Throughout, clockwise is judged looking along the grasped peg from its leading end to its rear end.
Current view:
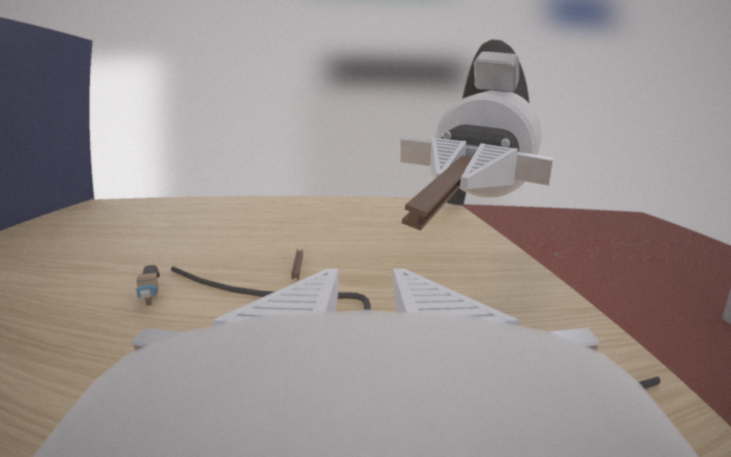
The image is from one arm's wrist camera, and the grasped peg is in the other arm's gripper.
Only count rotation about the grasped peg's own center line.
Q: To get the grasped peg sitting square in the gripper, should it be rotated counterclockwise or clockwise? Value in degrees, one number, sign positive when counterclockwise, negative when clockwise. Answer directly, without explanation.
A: 10.7

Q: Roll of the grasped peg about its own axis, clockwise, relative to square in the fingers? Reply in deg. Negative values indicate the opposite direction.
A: 10.7
